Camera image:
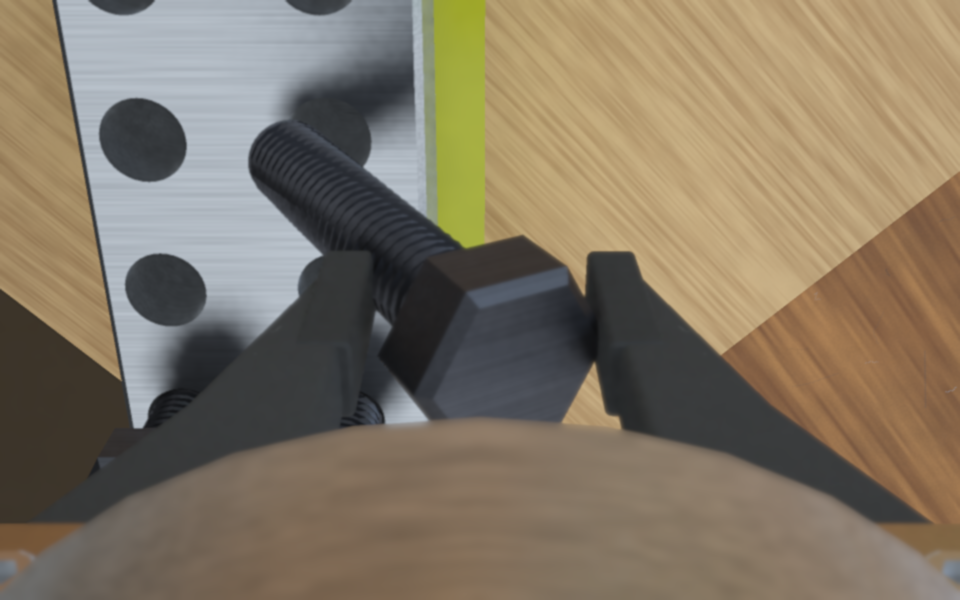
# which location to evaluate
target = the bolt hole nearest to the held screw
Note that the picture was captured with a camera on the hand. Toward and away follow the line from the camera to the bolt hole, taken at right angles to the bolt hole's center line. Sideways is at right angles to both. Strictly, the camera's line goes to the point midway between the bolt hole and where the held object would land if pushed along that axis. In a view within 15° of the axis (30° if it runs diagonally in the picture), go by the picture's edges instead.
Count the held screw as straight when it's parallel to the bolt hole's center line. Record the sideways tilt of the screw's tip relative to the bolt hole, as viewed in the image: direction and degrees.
Left, 27°
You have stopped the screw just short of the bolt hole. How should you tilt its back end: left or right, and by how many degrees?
Left, 27°
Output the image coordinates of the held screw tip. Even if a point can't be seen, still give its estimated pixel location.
(286, 158)
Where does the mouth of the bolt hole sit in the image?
(328, 140)
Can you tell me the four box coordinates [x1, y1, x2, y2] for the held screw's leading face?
[249, 121, 322, 194]
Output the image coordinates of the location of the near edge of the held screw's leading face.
(300, 123)
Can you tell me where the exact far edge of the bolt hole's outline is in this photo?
(309, 176)
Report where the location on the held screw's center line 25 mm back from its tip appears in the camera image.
(337, 205)
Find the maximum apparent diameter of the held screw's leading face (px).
76
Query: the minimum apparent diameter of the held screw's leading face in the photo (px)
69
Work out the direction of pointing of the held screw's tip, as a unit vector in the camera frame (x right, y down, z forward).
[-0.50, -0.43, 0.76]
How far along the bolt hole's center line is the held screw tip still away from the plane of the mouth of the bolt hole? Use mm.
13 mm
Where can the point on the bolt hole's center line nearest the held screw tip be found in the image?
(319, 160)
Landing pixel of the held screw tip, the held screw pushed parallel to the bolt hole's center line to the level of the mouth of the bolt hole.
(297, 138)
